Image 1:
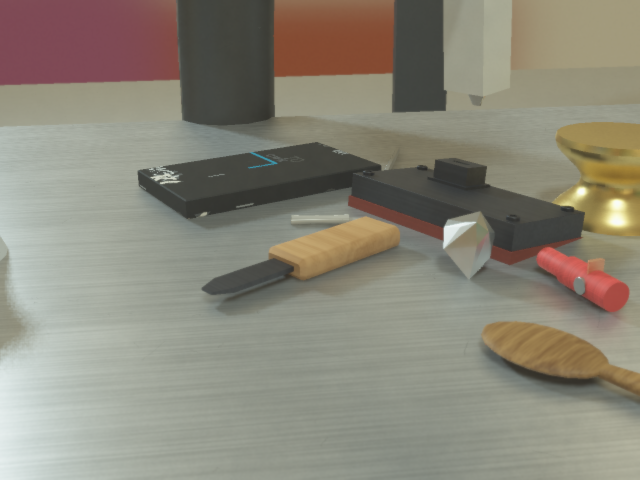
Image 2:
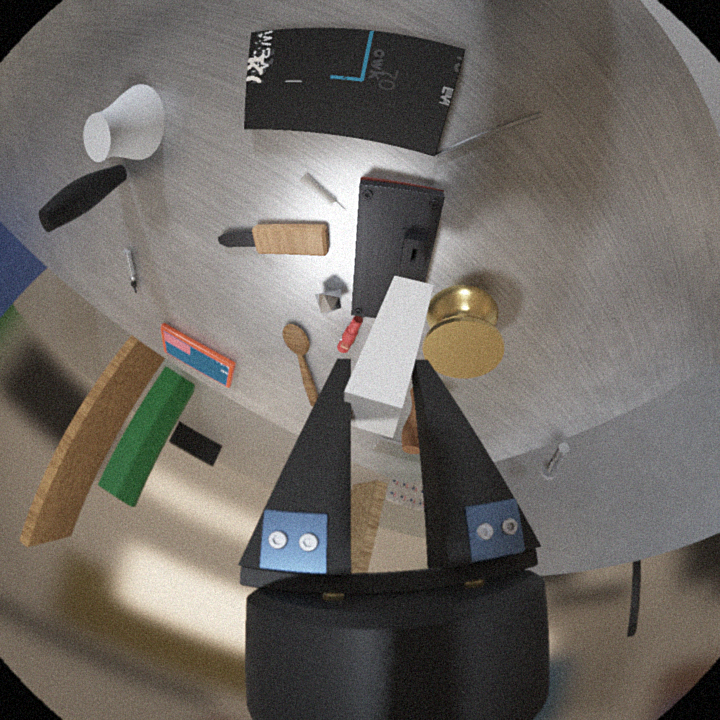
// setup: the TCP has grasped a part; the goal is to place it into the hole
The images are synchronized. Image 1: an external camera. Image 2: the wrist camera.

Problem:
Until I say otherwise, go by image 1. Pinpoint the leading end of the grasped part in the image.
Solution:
(476,105)

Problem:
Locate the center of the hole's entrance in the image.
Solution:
(460,162)

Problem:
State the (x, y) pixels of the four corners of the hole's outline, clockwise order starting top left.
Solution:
(451,160), (455,160), (470,164), (466,165)

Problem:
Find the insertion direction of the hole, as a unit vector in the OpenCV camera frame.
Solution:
[-0.07, 0.95, 0.29]

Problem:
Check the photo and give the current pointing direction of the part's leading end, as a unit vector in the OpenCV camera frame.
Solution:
[0.07, 0.91, 0.41]

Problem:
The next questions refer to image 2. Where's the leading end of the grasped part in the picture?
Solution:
(413,290)

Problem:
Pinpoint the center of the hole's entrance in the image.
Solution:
(413,255)

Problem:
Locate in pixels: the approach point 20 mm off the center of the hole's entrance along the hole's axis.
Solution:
(414,273)

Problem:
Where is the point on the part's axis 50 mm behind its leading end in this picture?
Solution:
(390,358)

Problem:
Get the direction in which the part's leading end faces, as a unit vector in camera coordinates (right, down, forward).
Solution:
[0.31, -0.73, 0.61]

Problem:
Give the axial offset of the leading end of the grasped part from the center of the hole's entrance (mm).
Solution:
29 mm

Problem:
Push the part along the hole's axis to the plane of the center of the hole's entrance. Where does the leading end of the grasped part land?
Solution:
(412,263)

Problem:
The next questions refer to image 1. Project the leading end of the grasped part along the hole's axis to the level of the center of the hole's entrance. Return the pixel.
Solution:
(468,164)

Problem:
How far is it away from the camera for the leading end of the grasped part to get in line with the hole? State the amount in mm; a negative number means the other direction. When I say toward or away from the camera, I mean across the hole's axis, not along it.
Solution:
+3

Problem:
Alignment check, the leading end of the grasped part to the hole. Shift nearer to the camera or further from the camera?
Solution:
further

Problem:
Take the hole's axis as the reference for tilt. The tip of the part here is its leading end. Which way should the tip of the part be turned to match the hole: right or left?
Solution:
Left

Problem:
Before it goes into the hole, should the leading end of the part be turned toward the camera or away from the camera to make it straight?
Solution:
toward

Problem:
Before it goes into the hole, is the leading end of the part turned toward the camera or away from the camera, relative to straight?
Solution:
away
